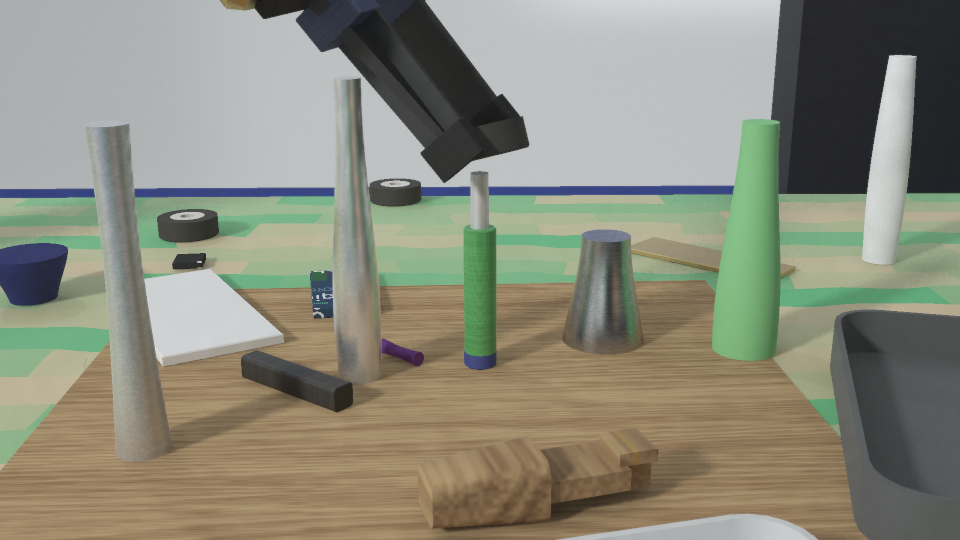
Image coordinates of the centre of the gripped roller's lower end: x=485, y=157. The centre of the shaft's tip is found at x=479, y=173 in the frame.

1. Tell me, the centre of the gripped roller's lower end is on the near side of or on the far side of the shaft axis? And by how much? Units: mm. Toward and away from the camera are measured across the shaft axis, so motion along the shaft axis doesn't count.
near side, 1 mm

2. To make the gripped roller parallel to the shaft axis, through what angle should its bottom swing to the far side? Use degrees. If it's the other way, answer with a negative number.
10

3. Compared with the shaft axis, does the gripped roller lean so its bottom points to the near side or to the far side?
near side

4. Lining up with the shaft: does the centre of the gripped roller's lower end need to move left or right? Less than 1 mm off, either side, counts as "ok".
left

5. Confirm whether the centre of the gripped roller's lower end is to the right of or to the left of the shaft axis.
right

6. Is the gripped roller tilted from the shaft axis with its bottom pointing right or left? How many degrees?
right, 13°

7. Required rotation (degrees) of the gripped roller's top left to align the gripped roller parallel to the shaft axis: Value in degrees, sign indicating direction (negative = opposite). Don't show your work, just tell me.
-13
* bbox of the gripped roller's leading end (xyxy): [440, 146, 529, 168]
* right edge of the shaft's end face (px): x=488, y=173
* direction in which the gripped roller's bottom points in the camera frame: [0.23, 0.97, 0.12]
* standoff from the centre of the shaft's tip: 7 mm
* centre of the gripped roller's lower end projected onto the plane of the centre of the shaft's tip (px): x=485, y=173
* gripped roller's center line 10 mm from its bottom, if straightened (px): x=485, y=134
